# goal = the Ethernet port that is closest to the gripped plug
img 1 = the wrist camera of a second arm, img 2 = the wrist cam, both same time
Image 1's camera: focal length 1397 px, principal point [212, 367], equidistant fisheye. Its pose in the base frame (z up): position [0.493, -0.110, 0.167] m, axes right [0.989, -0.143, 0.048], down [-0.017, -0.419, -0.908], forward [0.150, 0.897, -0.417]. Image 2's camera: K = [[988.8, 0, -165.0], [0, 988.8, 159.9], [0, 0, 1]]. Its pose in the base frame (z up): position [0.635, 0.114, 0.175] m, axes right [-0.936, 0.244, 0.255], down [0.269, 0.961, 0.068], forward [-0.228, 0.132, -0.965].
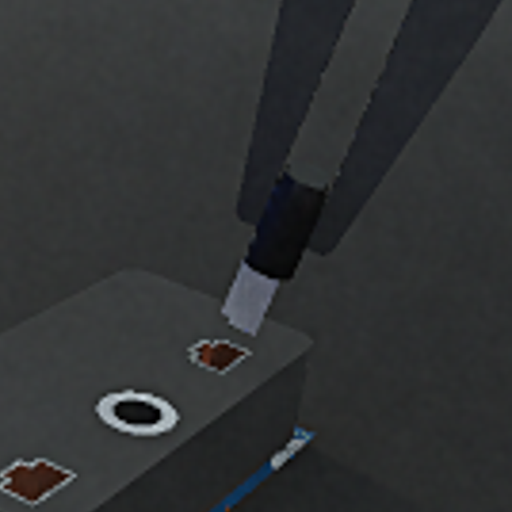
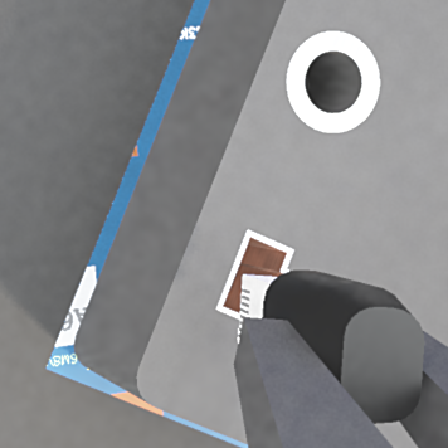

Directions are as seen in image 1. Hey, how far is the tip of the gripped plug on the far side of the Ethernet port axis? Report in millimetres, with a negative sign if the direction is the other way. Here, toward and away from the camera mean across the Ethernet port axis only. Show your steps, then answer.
Image 1: tip at [245, 319], Ethernet port at [220, 356]
Image 2: tip at [261, 313], Ethernet port at [255, 279]
Let g be the gap along the axis, d the offset away from image 1's camera, and s the offset to the right in image 1
s ≈ 3.9 mm
In image 1 it looks 9.0 mm out along the axis: 0.89 g + 0.46 d = 9.0
In image 2 it looks 4.8 mm across the axis (down is positive): 0.96 d + 0.27 s = 4.8
Solving: g = 8.1 mm, d = 3.9 mm
So: 3.9

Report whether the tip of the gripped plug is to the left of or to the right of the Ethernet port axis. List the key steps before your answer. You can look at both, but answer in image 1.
Tip at [245, 319], Ethernet port at [220, 356]
Gap along the axis ≈ 8.1 mm
Pushed straight in, it lands at [239, 351]
Its miss has a component of 17.7 px right
Scale that way ≈ 4.47 px/mm
Offset = 17.7 / 4.47 = 4.0 mm
So: Right

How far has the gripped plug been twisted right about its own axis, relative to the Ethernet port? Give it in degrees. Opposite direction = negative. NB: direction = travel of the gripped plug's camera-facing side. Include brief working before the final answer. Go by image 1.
Across its tip, its midline runs from [227, 311] to [263, 327]
Matched to the Ethernet port, that would run from [229, 309] to [261, 329]
So it's rolled about 19° right
So: 19

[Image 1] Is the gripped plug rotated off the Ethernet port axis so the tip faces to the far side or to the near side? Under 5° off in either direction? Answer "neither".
neither

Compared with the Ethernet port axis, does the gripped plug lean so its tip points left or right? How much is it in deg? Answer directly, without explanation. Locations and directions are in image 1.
12° left

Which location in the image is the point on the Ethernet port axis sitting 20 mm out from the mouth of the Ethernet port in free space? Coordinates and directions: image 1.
[235, 275]

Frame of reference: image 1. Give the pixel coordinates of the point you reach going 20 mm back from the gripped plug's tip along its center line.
[278, 243]

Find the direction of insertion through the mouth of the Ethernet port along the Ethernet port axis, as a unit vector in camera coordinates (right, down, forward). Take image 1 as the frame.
[-0.15, 0.87, 0.47]

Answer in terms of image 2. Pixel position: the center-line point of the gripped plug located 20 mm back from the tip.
[317, 337]

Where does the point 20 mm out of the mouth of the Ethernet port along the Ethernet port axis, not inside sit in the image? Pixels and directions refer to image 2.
[335, 299]

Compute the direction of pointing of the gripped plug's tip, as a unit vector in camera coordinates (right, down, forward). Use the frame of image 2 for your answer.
[0.06, 0.00, 1.00]

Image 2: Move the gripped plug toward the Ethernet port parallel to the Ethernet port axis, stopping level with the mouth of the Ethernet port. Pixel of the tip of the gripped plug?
[232, 305]
